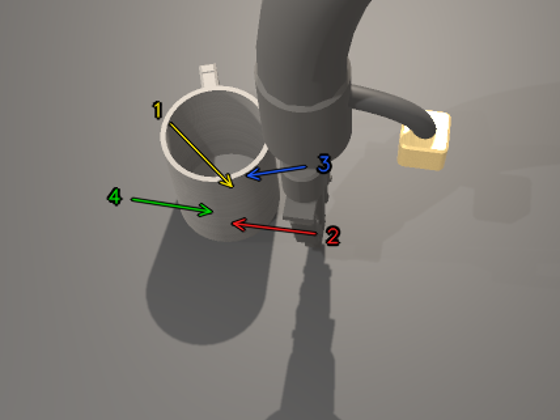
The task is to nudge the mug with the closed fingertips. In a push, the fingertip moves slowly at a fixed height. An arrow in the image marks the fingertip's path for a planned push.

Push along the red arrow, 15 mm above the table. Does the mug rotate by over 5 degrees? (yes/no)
yes
